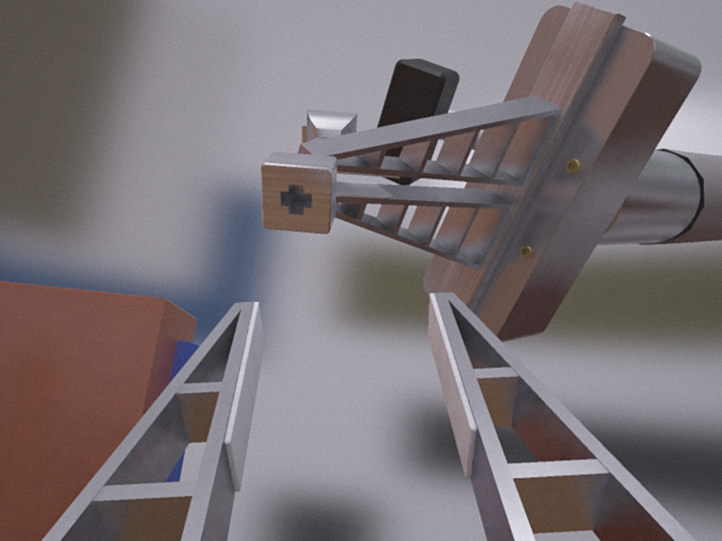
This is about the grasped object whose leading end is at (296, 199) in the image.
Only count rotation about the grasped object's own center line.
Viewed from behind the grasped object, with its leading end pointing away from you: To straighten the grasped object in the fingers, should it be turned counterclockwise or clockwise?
Counterclockwise
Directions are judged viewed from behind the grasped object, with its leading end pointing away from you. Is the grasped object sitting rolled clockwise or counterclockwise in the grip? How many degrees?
15 degrees clockwise
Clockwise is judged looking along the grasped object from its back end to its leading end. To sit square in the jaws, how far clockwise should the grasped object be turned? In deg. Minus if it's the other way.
-15
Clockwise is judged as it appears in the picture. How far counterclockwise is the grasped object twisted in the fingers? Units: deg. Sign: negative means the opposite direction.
15
